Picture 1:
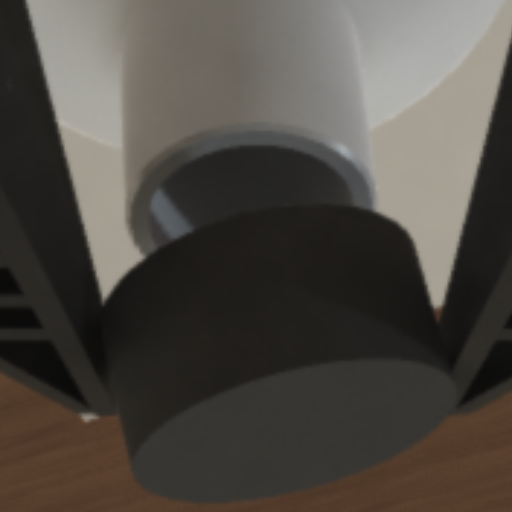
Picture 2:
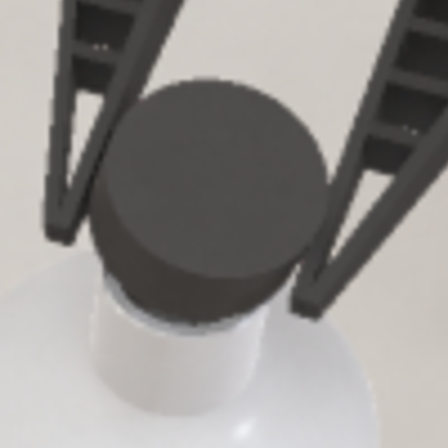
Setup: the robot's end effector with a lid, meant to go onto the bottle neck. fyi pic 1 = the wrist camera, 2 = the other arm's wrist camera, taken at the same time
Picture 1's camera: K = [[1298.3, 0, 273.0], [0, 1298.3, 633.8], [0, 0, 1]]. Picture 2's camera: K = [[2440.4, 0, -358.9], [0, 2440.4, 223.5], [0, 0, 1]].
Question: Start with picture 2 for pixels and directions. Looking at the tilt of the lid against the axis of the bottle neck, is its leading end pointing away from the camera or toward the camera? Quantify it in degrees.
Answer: away, 11 deg
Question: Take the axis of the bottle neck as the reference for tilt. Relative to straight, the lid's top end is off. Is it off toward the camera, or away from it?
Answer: toward
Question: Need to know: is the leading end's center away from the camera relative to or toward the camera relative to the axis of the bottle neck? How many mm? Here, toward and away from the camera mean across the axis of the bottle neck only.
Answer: away, 1 mm
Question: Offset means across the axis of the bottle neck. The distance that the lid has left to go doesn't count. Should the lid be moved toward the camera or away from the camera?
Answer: toward the camera
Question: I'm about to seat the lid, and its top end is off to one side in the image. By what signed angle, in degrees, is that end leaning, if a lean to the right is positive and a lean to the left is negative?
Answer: 7°
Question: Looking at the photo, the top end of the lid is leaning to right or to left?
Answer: right
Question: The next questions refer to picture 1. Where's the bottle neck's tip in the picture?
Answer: x=251, y=219
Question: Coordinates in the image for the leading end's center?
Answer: x=258, y=295
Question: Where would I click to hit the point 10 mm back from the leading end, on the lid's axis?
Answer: x=284, y=395
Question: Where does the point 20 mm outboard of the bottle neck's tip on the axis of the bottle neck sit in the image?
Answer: x=265, y=402
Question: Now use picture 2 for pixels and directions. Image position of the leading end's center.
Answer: x=195, y=222
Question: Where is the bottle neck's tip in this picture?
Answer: x=185, y=268
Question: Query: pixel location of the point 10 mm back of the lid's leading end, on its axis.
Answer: x=210, y=190
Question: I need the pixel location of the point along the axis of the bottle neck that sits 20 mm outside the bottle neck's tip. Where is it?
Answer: x=200, y=179
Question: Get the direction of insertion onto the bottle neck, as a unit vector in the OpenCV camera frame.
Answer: [0.08, 0.61, 0.79]
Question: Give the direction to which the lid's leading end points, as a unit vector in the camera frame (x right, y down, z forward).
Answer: [0.00, 0.43, 0.90]
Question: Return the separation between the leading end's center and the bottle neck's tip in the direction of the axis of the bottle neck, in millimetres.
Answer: 9 mm
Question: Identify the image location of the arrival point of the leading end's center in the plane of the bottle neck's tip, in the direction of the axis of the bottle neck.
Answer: x=188, y=263
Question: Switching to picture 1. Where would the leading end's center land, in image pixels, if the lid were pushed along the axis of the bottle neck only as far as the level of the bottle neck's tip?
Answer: x=251, y=212
